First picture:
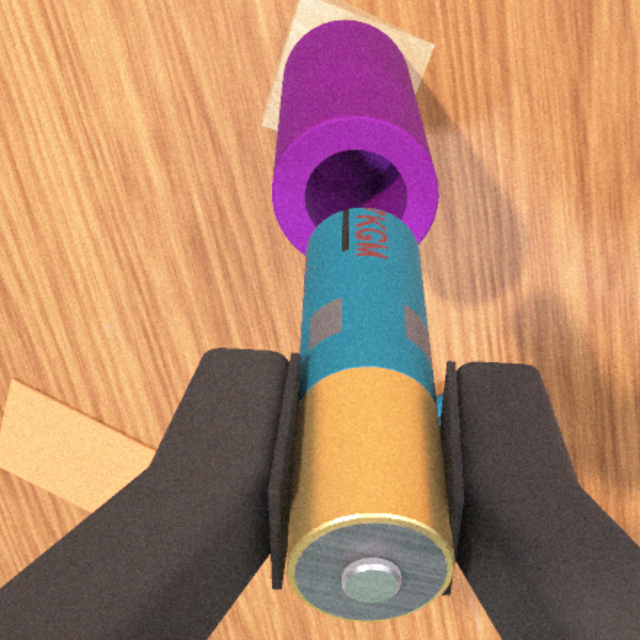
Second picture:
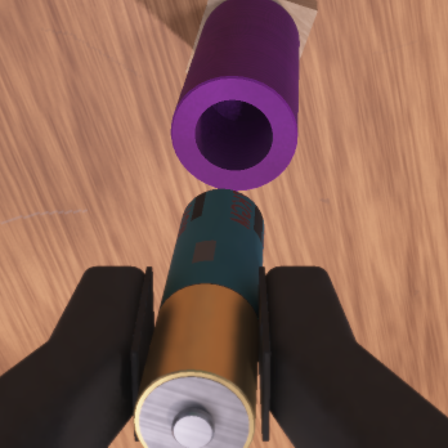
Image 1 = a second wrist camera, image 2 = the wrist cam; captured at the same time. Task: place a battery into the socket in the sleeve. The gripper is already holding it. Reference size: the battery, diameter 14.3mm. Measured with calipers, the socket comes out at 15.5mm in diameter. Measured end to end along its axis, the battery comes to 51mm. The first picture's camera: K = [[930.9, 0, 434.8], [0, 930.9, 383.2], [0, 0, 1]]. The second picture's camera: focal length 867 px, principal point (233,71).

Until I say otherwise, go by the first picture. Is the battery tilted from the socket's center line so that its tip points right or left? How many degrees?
right, 1.8 deg
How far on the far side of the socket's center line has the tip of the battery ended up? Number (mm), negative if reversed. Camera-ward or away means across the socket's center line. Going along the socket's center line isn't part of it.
-4.1
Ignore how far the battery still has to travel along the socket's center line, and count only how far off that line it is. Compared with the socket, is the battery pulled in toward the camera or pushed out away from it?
Pulled in
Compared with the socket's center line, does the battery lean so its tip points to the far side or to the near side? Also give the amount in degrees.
near side, 4.7 deg
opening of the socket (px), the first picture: (356,198)
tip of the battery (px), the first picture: (362,256)
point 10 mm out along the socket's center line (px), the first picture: (358,227)
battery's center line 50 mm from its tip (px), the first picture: (371,574)
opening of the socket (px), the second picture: (233,135)
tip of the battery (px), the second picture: (222,226)
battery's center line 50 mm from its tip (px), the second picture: (193,424)
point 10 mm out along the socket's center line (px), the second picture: (229,159)
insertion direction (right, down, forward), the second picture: [0.08, -0.37, 0.93]
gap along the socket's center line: 26.8 mm
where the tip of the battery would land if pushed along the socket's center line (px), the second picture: (234,154)
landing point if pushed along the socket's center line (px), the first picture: (355,173)
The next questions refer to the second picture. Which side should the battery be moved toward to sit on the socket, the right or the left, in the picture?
left
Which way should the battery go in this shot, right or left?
It should go left.
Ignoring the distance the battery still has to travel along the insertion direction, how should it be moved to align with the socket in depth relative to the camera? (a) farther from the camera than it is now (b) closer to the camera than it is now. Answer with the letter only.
b
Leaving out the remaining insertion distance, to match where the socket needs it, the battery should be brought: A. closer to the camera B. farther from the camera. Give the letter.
A
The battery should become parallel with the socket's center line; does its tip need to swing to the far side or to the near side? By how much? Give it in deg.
near side, 5.0 deg
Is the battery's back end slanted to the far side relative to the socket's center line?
no
